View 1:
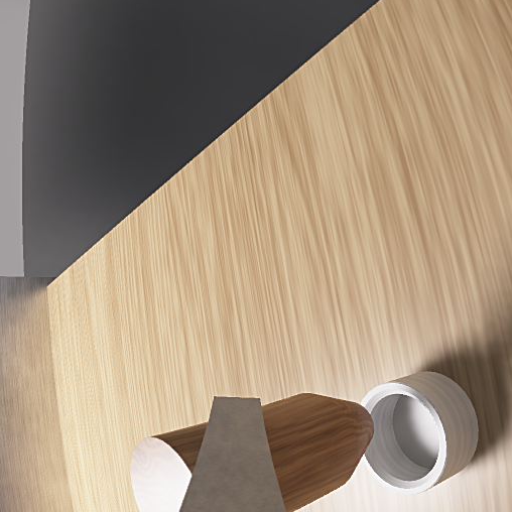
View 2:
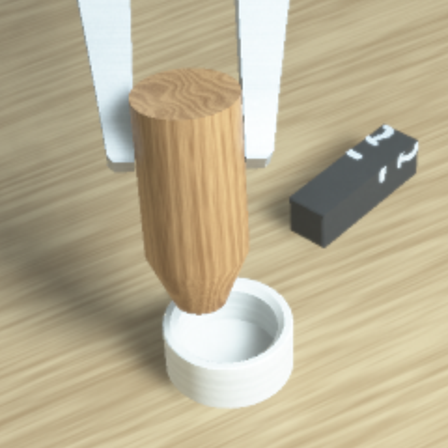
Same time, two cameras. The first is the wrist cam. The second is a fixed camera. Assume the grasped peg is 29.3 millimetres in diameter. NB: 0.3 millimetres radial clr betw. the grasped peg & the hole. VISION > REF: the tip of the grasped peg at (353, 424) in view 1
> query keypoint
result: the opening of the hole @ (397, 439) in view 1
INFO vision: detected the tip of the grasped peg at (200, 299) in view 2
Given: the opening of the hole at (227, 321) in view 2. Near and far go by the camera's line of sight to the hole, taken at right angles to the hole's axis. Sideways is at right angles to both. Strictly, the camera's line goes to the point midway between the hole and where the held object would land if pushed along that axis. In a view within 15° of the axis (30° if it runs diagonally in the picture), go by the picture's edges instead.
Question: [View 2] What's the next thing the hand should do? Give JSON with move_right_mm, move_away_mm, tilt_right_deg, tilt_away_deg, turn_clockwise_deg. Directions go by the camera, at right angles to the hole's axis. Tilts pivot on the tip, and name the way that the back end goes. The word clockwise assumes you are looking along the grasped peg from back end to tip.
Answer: {"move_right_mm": 7.2, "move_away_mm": 5.9, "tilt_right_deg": 0, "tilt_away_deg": -8, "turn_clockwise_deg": 0}
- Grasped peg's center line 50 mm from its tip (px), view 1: (221, 479)
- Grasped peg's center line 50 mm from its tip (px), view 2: (188, 146)
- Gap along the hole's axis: 15.4 mm
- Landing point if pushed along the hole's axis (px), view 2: (203, 336)
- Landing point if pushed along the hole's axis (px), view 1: (388, 413)
